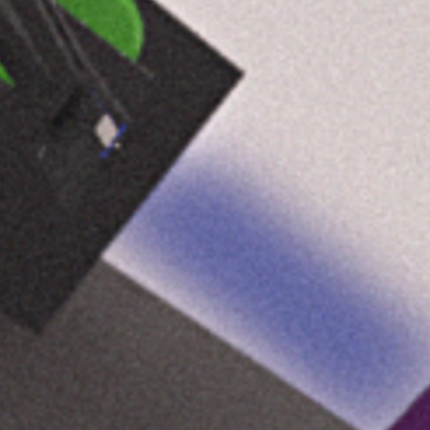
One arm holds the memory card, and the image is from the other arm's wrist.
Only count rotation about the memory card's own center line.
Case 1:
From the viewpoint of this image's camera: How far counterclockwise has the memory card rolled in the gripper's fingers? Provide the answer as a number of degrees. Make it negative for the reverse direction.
6
